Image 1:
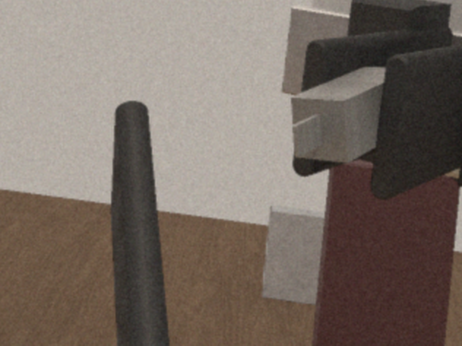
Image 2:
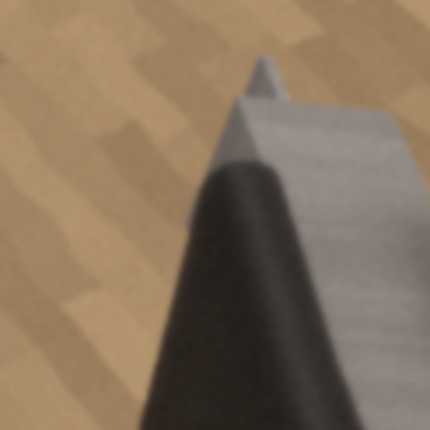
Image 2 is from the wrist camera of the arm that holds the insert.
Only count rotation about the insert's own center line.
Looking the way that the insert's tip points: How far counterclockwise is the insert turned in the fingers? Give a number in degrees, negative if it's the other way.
-8.6
